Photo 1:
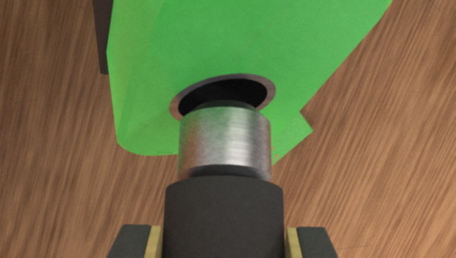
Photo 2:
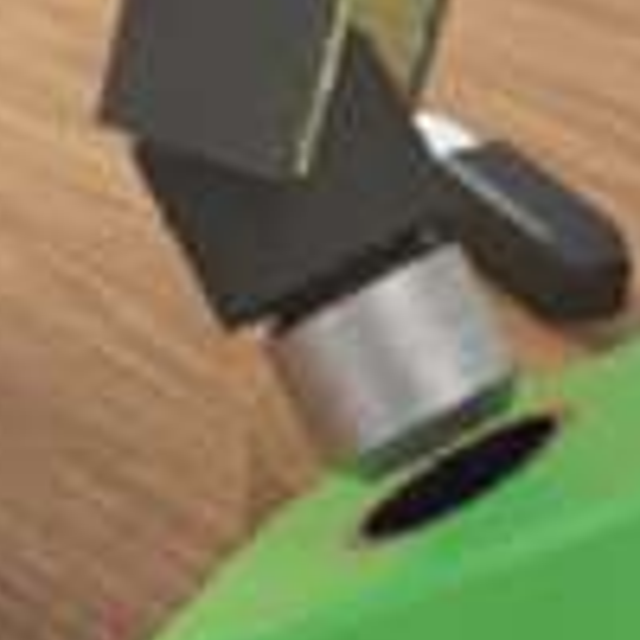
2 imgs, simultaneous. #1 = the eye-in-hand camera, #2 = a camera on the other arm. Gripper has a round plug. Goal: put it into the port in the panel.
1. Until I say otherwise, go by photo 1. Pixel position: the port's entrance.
x=222, y=101
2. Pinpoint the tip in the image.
x=225, y=113
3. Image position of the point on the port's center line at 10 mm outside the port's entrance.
x=234, y=154
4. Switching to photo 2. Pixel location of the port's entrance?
x=458, y=477
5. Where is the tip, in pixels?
x=441, y=448
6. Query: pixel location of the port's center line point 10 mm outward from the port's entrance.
x=384, y=353
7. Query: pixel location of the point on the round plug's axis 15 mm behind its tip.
x=337, y=257
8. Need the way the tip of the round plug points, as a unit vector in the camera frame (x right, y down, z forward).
[0.47, 0.87, -0.11]
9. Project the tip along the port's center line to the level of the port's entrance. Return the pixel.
x=458, y=476
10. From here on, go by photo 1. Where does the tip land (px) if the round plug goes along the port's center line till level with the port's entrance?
x=222, y=101
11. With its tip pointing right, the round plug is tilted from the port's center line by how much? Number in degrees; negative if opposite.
11.7
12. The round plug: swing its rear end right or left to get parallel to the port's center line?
Right
